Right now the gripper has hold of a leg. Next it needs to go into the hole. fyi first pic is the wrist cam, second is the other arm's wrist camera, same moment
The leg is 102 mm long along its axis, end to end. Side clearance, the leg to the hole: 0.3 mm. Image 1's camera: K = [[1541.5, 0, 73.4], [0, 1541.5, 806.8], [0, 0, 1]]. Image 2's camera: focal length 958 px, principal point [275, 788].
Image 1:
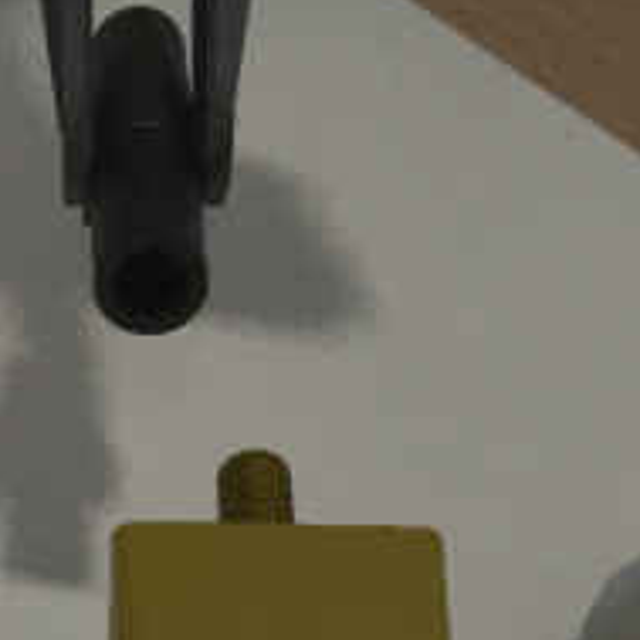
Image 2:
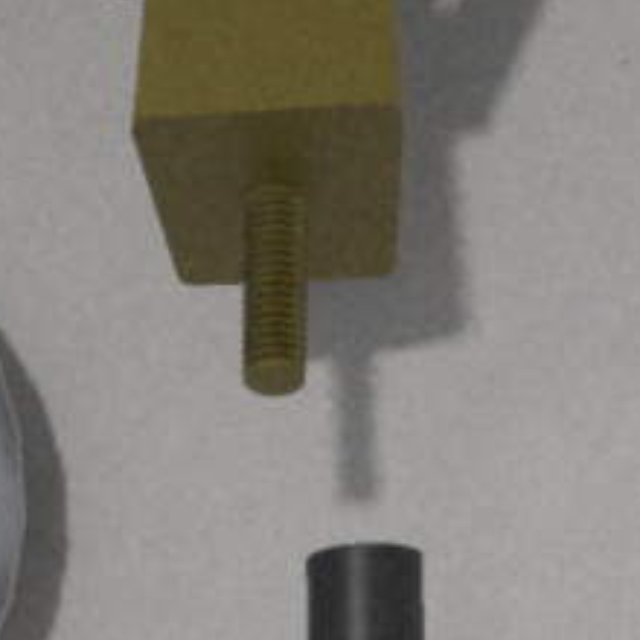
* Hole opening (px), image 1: [150, 285]
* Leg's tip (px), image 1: [253, 475]
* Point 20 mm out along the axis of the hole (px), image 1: [156, 393]
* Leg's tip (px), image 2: [273, 382]
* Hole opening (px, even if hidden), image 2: [364, 558]
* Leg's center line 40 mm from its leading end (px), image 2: [278, 76]
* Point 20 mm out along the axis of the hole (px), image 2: [360, 381]
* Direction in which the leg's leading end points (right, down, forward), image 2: [-0.02, 1.00, -0.09]
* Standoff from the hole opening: 24 mm
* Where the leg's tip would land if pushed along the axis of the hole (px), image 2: [277, 578]
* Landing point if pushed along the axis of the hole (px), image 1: [238, 343]

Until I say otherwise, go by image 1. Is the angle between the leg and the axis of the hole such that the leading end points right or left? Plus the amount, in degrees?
Right, 2.1 deg

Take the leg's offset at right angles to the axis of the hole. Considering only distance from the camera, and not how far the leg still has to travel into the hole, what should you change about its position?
Move it closer to the camera

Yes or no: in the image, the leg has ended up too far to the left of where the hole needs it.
No

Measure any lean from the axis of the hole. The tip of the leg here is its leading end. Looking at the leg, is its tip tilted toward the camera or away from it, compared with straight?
toward

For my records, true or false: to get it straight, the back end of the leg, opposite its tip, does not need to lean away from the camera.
True
